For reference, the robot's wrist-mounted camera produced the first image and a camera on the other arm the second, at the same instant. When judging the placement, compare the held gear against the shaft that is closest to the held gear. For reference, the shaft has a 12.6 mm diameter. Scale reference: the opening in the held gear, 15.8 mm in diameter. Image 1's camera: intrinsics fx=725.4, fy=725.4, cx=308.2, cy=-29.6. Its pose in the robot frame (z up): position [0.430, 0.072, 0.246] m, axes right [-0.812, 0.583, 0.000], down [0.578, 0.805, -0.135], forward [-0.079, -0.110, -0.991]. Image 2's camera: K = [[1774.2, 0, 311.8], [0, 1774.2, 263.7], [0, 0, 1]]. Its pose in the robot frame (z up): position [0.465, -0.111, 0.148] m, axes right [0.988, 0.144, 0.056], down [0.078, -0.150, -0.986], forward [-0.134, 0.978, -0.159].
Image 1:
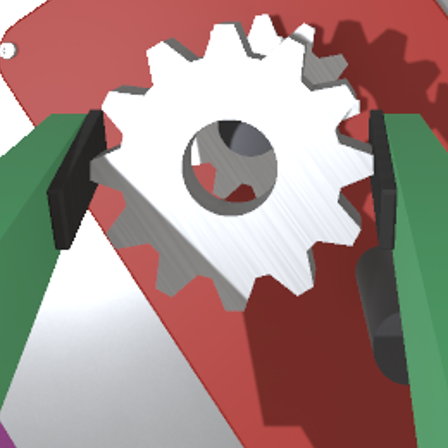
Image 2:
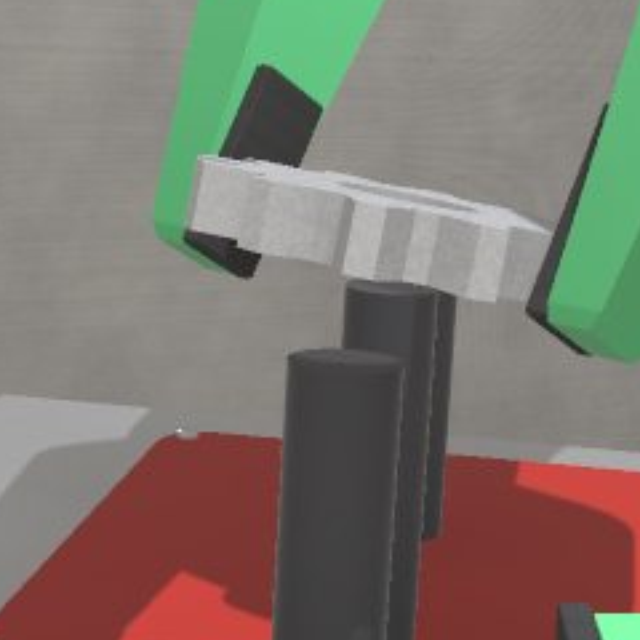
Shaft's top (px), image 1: (251, 122)
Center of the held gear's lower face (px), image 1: (236, 156)
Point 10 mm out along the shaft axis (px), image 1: (246, 126)
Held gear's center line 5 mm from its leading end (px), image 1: (231, 164)
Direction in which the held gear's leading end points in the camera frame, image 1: [0.06, 0.00, 1.00]
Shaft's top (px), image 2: (345, 361)
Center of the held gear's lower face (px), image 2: (394, 261)
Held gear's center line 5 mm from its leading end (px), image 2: (403, 216)
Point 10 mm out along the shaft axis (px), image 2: (351, 268)
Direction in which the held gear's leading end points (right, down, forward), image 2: [-0.19, 0.98, 0.10]
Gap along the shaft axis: 10.6 mm
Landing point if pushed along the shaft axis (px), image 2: (388, 358)
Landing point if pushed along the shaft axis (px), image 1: (242, 150)
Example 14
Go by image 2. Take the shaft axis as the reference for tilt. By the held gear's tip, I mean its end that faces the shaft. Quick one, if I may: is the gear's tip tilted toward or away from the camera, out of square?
Toward
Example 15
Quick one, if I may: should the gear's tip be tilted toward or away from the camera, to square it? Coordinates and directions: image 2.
Away
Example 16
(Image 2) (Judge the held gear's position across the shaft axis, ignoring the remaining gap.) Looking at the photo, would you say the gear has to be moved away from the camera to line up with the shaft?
No
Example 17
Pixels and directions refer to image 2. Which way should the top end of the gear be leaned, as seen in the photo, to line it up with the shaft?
Left
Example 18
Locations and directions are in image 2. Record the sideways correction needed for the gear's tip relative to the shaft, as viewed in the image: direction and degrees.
Right, 8°
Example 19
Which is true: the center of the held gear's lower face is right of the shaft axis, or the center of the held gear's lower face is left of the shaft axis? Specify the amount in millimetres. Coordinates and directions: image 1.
Left, 1.6 mm
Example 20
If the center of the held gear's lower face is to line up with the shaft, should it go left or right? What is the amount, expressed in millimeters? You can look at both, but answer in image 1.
Right, 1.6 mm
